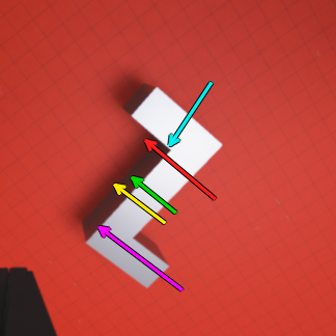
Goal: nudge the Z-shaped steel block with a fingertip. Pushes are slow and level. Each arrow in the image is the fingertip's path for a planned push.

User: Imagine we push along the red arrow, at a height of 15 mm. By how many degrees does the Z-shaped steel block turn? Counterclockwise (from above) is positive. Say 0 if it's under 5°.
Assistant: 35
